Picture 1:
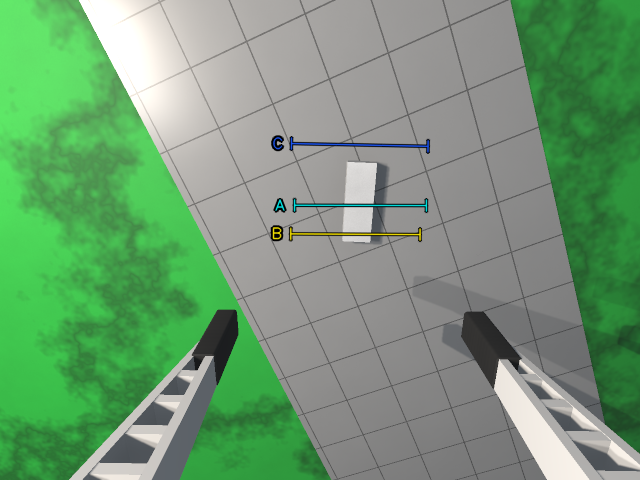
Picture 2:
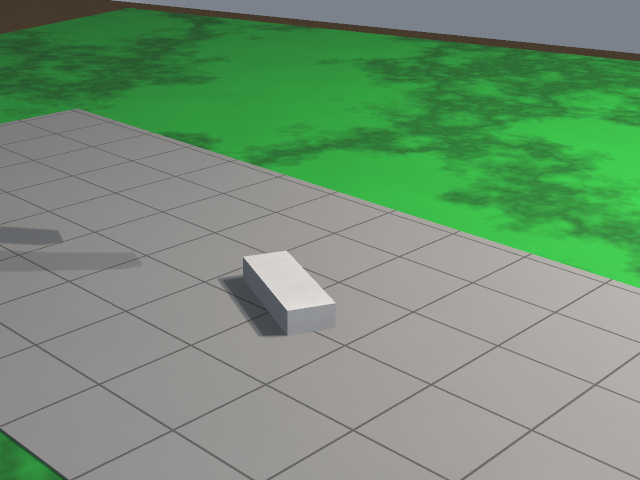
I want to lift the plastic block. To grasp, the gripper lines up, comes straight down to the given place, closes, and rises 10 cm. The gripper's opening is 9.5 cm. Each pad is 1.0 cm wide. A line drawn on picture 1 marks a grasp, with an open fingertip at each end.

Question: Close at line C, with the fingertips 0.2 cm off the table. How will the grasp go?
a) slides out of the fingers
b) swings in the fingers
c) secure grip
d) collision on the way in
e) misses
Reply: e

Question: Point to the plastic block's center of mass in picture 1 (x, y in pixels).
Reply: [358, 201]
